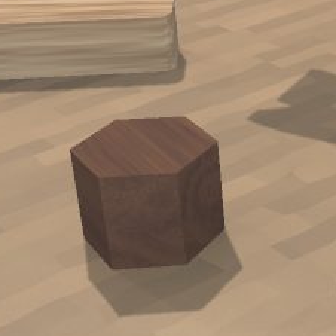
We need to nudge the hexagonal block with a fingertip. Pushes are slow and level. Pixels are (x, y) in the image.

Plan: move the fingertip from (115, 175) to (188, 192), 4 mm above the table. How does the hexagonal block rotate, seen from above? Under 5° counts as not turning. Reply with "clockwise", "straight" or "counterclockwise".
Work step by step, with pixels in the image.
In the image, it goes mostly right.
The center of mass is at (150, 190). Projected to the push's height, it's at (153, 220).
The push's line passes above the center of mass.
Pushing right, above the center of mass, turns it clockwise.
Answer: clockwise
